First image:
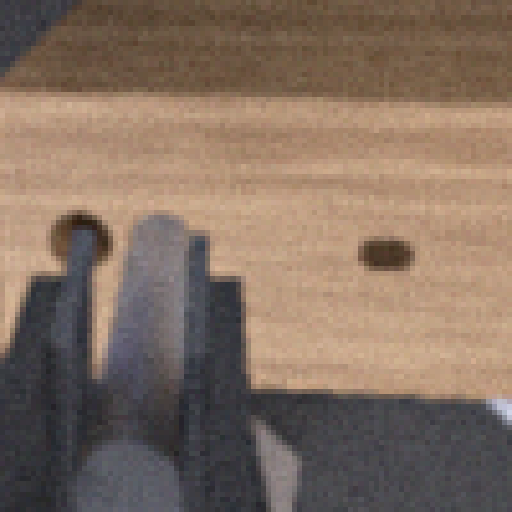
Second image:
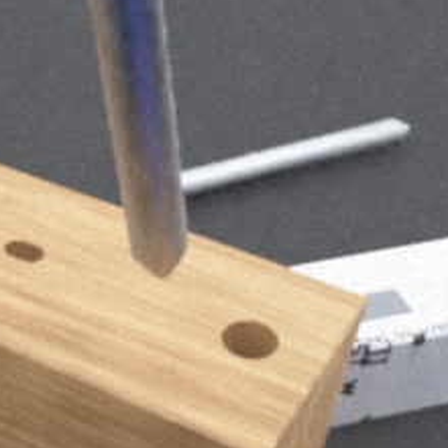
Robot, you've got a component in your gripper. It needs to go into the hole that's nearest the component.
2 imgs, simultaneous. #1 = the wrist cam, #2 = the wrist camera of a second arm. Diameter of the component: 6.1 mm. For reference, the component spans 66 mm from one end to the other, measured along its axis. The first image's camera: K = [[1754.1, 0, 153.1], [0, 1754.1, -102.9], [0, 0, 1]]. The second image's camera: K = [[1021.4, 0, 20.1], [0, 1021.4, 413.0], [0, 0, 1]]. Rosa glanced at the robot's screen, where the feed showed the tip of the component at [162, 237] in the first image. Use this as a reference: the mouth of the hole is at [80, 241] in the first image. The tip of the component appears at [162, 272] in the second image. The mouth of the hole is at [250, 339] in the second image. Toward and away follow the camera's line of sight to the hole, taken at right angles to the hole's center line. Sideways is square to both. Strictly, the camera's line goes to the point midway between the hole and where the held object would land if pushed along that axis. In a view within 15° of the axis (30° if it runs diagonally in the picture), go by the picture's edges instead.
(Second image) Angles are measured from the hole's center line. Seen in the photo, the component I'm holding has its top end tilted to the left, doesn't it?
Yes

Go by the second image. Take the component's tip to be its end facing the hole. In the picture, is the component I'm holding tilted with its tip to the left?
No

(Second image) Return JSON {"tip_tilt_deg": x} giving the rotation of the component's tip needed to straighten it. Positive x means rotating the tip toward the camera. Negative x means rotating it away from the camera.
{"tip_tilt_deg": 4}
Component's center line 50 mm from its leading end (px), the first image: [140, 405]
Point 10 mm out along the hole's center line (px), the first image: [57, 278]
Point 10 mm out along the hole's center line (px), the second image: [264, 269]
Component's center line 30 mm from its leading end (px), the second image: [127, 13]
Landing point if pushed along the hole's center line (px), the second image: [156, 328]
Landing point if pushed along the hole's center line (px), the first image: [176, 208]

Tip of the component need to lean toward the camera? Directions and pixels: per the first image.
Yes

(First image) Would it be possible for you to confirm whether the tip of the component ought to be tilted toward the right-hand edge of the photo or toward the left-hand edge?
It ought to be tilted toward the right-hand edge.

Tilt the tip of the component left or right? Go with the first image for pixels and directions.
Right
